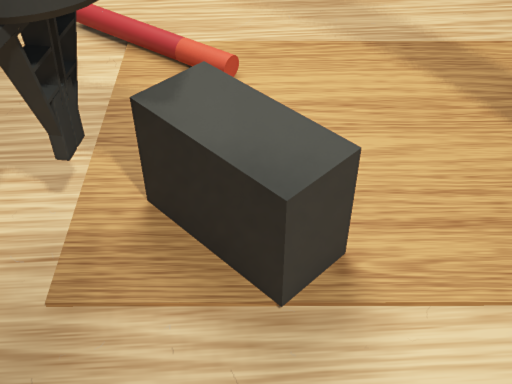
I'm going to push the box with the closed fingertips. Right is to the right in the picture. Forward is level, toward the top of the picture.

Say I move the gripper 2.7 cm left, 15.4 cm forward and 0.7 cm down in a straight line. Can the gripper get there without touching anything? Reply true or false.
true
